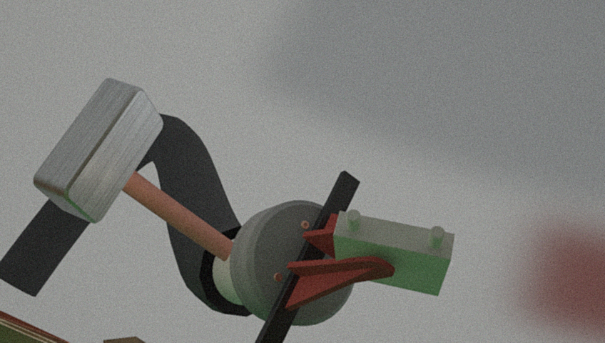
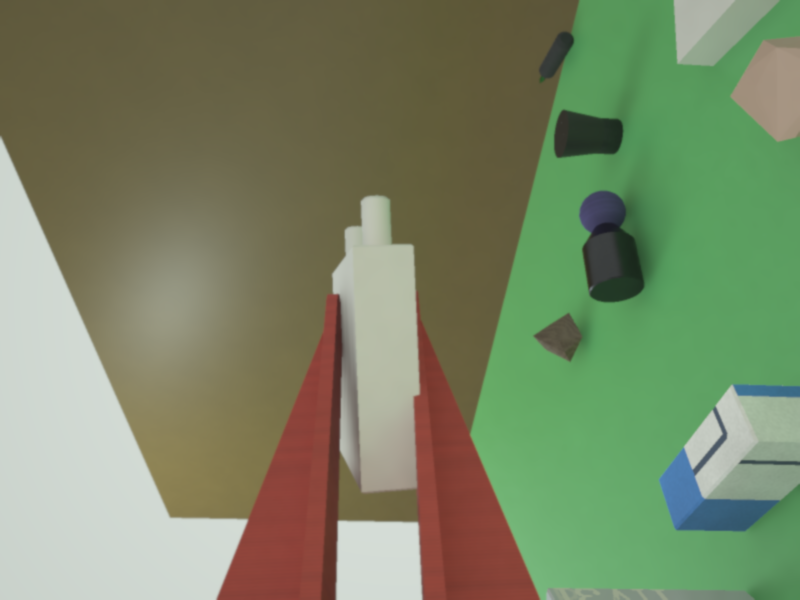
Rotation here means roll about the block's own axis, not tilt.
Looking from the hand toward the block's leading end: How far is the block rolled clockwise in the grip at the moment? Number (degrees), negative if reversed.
11
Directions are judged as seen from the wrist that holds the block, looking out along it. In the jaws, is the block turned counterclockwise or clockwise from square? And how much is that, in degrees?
11° clockwise
